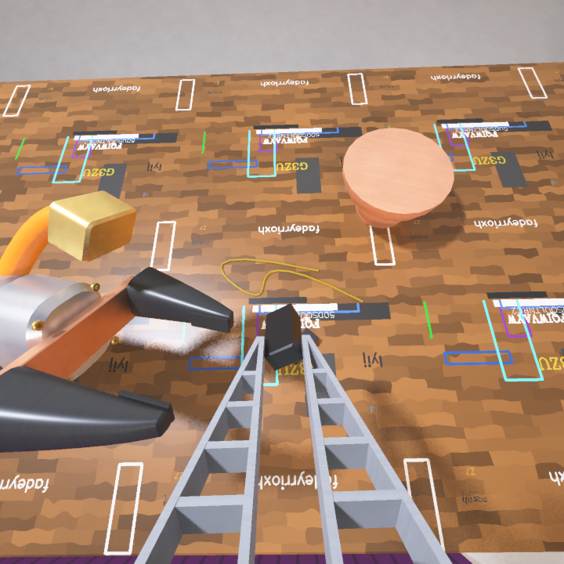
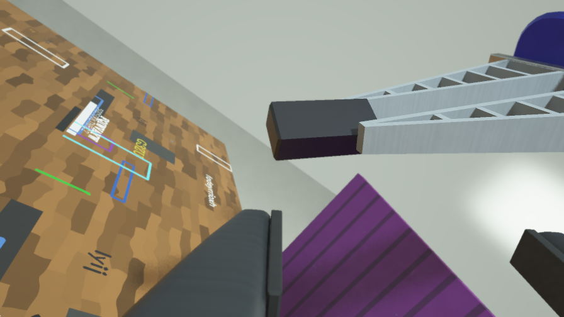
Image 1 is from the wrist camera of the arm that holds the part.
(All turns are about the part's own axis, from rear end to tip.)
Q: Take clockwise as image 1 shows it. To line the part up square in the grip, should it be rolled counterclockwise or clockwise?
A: Clockwise
